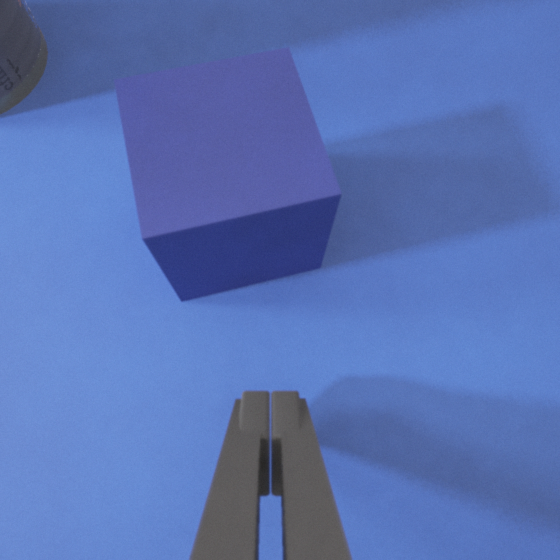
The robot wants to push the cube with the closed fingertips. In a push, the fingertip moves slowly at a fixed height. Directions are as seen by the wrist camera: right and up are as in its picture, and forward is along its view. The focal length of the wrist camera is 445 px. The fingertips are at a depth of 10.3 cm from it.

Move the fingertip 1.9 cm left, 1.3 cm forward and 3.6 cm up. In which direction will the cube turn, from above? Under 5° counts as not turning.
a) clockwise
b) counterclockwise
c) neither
a

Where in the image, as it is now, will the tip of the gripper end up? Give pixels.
[197, 264]

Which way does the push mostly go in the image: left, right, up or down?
up
